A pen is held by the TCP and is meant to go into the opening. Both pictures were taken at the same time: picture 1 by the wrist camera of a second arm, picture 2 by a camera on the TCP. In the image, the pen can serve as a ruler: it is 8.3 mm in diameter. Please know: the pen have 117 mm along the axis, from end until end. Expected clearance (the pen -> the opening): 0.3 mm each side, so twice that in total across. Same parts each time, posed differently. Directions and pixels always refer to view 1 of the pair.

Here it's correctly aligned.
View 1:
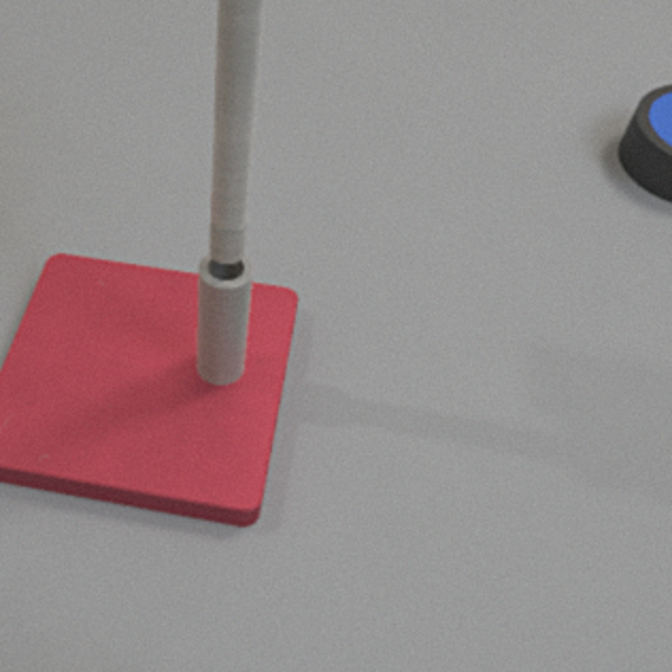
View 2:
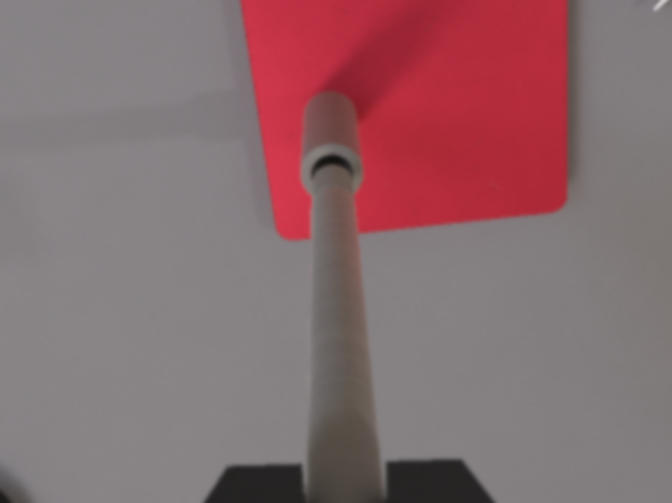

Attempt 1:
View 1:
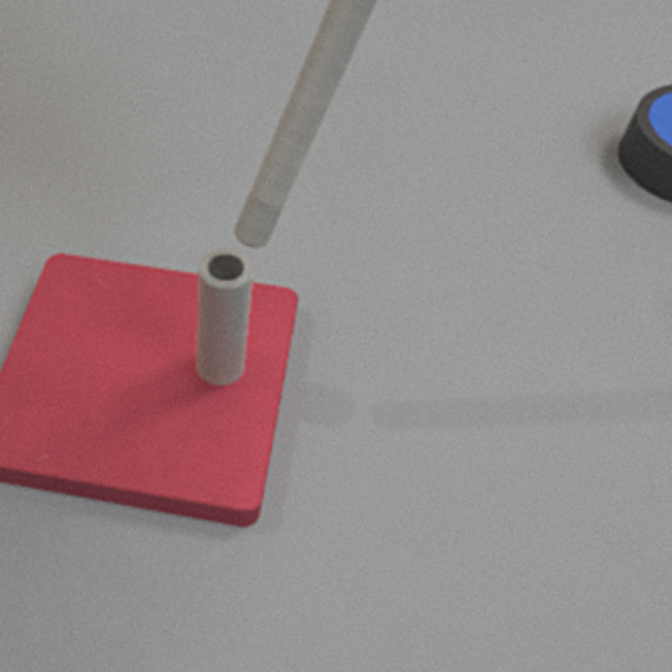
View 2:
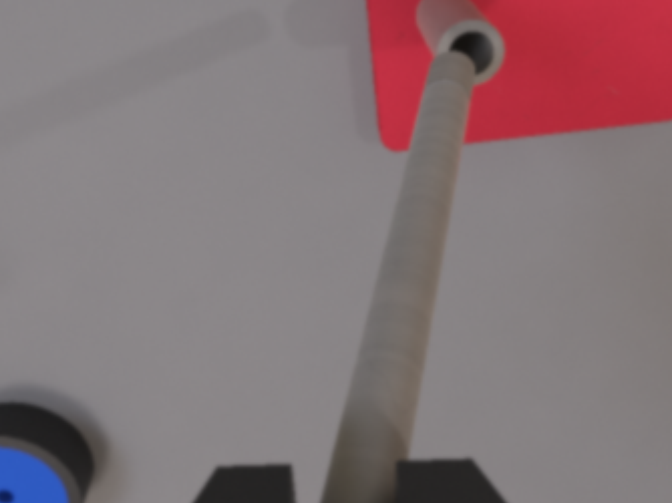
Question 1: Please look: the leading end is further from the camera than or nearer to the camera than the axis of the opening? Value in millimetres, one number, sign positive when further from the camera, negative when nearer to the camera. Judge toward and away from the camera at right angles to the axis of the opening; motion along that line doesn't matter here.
-1.2
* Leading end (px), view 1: (249, 239)
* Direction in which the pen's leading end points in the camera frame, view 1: [-0.31, 0.70, 0.64]

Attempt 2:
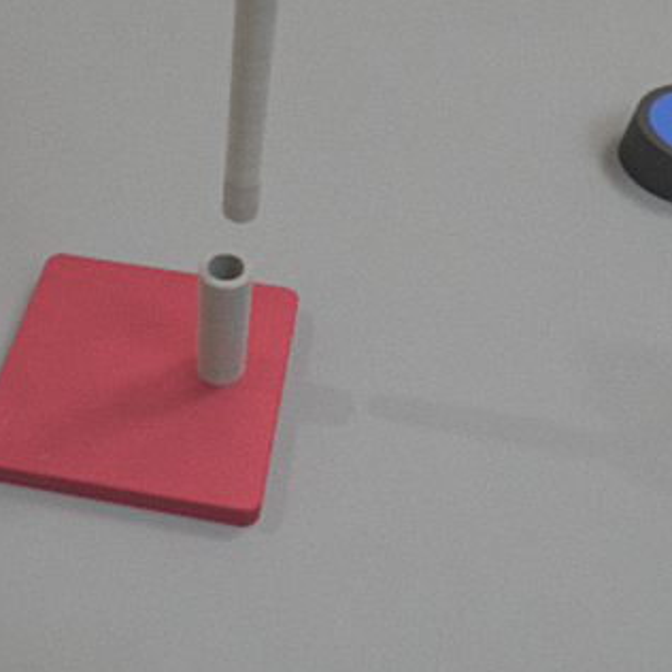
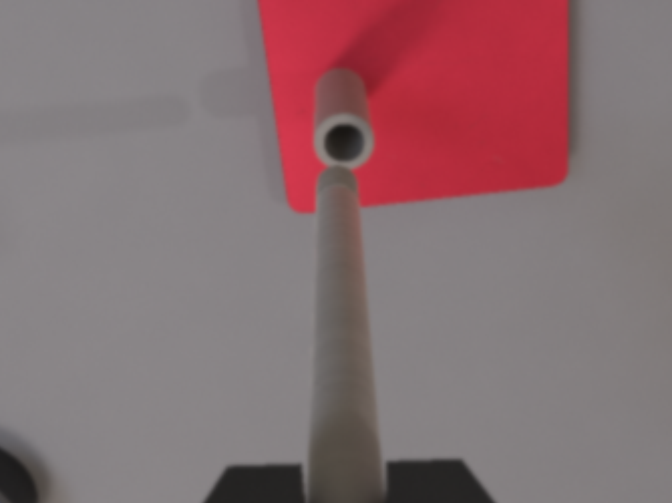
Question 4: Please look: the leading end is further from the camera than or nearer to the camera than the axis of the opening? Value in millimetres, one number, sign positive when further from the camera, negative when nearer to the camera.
2.5
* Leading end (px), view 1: (240, 213)
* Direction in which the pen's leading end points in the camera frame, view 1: [-0.01, 0.58, 0.81]
